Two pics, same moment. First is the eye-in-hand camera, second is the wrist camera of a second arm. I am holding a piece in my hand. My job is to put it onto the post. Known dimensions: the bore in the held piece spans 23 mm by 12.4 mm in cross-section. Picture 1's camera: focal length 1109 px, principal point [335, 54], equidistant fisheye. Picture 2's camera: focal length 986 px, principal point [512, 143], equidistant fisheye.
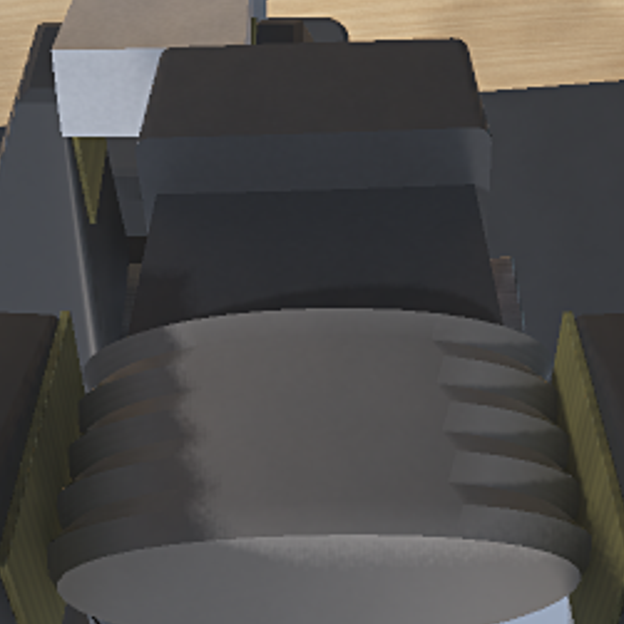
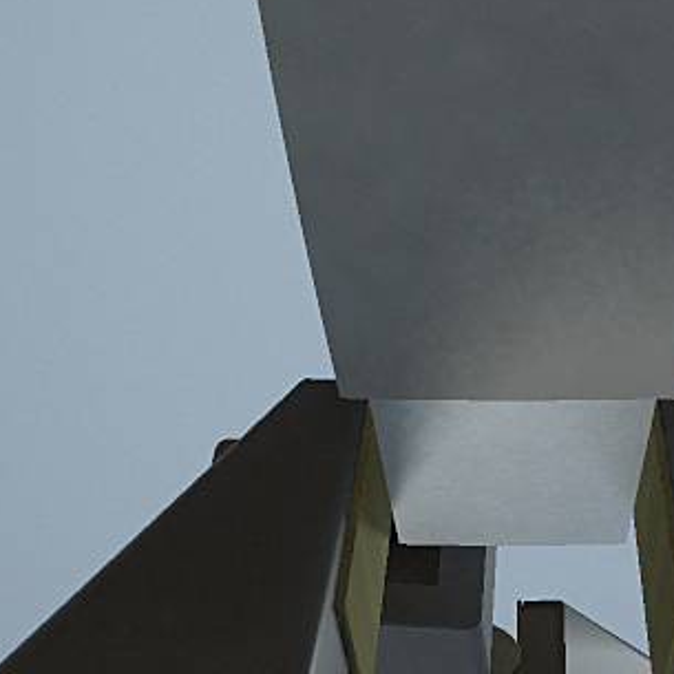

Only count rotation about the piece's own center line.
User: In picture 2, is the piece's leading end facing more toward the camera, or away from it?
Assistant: Toward
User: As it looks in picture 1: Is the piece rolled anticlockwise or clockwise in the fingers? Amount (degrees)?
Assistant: Anticlockwise, 2 degrees
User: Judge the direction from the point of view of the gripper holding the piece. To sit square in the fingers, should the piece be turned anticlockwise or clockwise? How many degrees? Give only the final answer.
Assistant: Clockwise, 2 degrees
